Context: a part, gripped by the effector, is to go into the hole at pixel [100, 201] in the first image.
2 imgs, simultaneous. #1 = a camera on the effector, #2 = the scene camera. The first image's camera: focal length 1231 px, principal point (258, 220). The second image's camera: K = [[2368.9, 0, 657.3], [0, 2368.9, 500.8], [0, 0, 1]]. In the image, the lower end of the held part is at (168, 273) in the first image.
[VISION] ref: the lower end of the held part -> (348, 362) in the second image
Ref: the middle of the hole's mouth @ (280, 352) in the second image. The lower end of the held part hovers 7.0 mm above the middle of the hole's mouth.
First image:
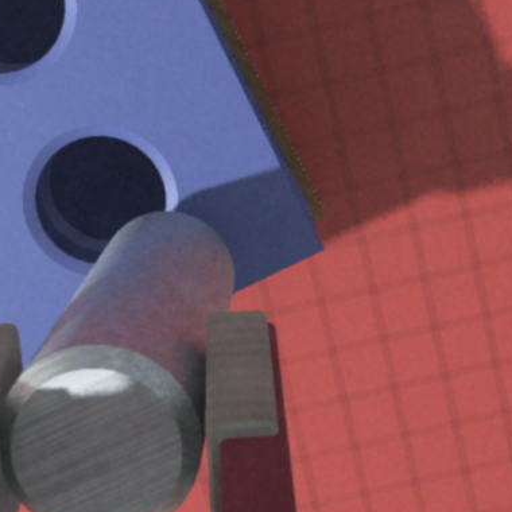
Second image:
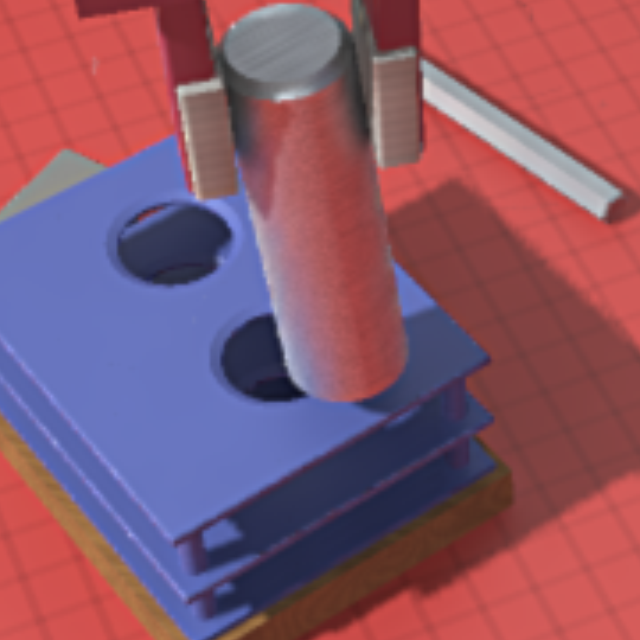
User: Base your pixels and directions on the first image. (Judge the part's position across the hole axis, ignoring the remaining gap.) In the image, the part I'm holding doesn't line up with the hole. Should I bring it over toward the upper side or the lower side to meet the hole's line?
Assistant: upper
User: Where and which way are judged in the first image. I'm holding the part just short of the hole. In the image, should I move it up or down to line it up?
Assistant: up
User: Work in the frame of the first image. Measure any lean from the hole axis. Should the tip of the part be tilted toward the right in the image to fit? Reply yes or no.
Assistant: no
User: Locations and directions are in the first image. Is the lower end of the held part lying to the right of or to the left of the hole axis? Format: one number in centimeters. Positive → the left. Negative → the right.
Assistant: -1.2
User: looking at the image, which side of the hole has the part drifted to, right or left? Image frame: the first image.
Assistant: right
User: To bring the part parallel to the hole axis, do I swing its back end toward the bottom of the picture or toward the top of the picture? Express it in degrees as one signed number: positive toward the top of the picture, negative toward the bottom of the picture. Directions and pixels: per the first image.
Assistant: -0.6
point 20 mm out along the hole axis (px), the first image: (88, 226)
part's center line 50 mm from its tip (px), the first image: (130, 367)
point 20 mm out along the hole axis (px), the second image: (269, 280)
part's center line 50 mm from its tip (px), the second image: (308, 168)
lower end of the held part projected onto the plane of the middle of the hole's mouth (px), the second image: (351, 386)
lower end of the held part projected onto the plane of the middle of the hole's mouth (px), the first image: (170, 263)
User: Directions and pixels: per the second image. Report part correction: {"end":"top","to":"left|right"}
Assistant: {"end":"top","to":"right"}
